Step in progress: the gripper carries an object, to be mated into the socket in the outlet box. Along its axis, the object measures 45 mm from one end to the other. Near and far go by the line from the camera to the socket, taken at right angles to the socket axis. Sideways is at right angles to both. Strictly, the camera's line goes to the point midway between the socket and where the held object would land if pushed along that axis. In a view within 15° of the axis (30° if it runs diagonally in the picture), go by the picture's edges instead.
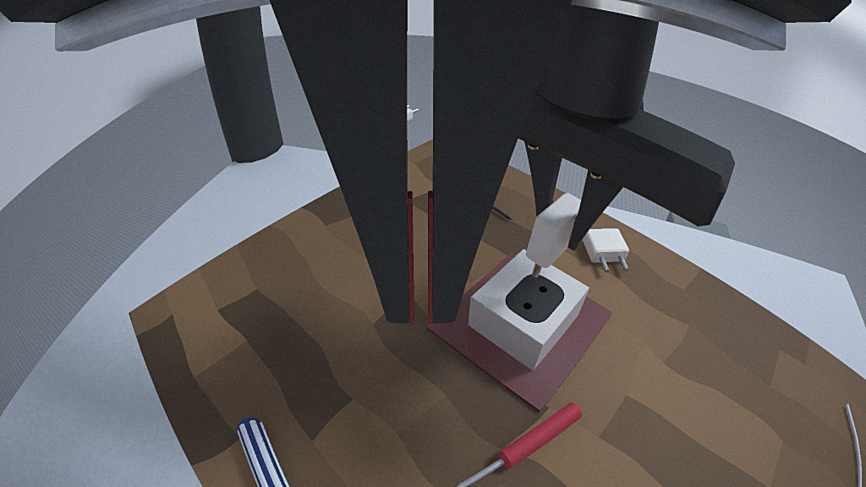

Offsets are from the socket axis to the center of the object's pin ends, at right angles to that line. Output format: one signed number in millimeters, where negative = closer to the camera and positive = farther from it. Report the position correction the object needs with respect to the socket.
1.3

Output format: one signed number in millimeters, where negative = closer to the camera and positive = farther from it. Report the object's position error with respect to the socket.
-1.3

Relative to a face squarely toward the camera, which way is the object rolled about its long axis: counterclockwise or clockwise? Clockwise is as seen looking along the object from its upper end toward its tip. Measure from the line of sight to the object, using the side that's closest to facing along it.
clockwise

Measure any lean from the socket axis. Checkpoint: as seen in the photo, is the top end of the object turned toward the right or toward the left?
right
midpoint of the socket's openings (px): (535, 297)
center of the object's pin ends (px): (543, 266)
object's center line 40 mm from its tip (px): (560, 217)
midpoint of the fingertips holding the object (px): (556, 239)
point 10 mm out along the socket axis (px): (538, 287)
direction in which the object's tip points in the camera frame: [-0.04, 0.71, 0.71]
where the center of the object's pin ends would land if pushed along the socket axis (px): (535, 298)
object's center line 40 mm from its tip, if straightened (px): (556, 215)
